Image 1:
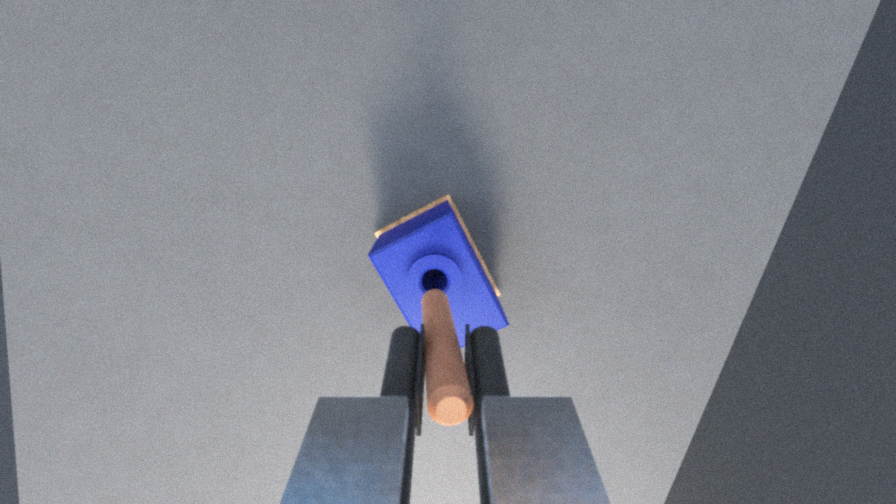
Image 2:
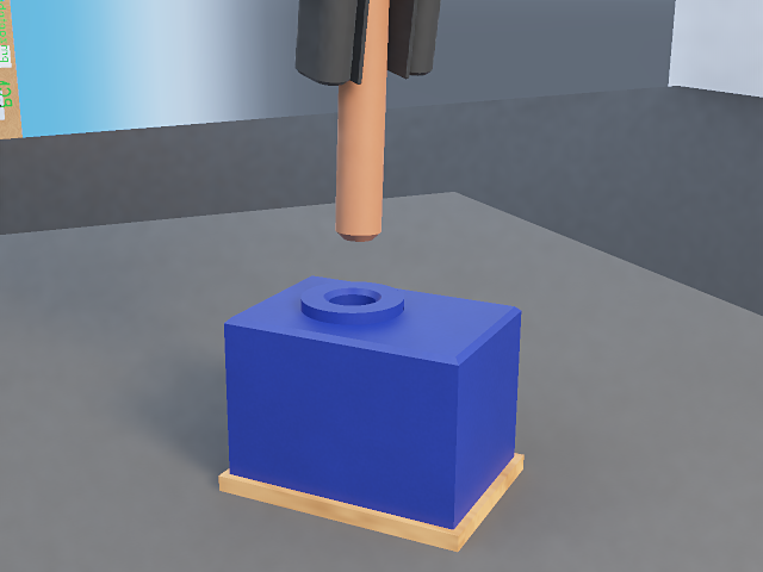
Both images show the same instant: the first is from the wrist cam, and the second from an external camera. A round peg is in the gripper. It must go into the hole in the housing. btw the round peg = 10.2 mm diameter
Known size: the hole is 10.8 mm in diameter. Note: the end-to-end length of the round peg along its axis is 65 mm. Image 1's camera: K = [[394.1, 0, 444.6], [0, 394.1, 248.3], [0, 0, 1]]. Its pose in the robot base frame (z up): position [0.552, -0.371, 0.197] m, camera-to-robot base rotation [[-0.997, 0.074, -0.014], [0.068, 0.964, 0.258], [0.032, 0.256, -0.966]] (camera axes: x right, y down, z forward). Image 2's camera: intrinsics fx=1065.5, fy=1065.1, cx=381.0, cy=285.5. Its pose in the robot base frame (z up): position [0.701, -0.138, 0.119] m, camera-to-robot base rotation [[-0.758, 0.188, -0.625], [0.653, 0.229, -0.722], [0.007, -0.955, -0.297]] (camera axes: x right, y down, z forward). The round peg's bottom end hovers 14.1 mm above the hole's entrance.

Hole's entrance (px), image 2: [352, 296]

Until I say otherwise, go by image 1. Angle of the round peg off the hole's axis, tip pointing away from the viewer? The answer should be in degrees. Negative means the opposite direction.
1.1
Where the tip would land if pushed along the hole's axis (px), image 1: [434, 287]
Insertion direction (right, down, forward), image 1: [-0.03, -0.26, 0.97]
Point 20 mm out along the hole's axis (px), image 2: [352, 210]

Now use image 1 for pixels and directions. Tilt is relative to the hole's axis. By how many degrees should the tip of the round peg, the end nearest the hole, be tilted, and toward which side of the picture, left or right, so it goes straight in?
2.8° to the right
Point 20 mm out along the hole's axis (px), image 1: [434, 301]
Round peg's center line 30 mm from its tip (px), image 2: [361, 101]
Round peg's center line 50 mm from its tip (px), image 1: [445, 372]
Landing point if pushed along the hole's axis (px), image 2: [357, 299]
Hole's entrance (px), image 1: [434, 282]
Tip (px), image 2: [358, 238]
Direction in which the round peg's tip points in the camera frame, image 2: [-0.03, 0.97, 0.25]
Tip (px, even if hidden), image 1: [434, 300]

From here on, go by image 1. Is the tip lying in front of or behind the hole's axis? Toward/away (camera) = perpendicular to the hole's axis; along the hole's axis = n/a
Behind

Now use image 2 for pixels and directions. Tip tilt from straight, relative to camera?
2.6° toward the camera.

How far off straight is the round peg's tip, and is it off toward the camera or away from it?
2.6°, toward the camera

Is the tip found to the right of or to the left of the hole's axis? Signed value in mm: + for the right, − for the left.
1.2

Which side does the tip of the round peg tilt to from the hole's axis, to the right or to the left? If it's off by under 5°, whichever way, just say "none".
none

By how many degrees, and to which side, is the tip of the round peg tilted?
1.6° to the left
